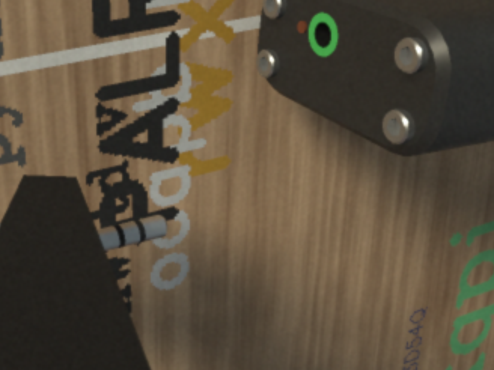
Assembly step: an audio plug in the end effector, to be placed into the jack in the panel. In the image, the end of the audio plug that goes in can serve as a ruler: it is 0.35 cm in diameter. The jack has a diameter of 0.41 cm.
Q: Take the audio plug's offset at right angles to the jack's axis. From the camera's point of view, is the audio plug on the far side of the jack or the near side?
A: The far side
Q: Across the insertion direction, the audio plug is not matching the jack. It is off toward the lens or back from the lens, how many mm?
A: Back from the lens, 13 mm.
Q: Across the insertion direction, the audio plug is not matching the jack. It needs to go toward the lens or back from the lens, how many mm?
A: Toward the lens, 13 mm.
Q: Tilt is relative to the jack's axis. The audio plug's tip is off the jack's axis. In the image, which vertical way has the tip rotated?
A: Up
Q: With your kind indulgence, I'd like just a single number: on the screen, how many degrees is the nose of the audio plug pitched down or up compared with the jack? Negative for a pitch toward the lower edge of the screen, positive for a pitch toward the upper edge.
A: +3°
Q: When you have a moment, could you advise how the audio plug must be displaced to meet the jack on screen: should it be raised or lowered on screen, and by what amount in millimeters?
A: Raised, 26 mm
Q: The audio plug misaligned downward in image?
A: Yes
